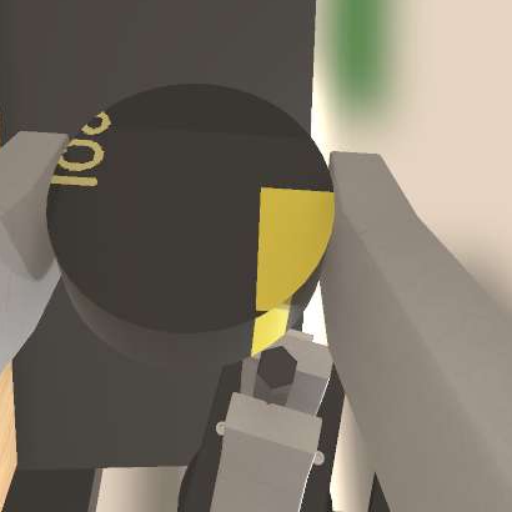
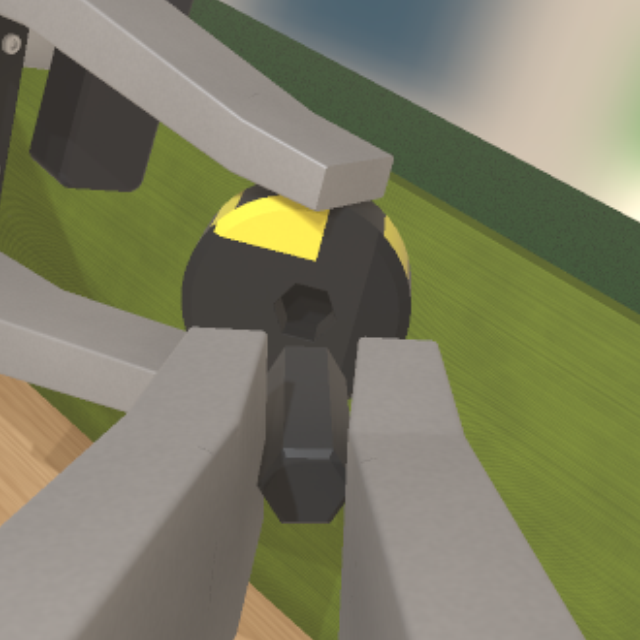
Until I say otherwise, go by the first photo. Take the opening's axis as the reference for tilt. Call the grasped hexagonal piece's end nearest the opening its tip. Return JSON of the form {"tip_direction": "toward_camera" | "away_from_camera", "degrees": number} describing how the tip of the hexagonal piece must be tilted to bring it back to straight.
{"tip_direction": "away_from_camera", "degrees": 6}
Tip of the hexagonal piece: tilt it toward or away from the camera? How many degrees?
Away, 6°
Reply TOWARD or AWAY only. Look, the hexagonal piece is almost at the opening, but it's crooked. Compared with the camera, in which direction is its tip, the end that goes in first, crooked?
TOWARD
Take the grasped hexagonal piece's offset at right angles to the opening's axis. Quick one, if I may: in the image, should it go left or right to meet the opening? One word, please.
left
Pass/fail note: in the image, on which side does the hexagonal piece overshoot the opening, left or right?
Right
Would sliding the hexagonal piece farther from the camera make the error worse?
Yes
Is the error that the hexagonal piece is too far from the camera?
Yes
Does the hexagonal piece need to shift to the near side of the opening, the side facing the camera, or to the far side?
near
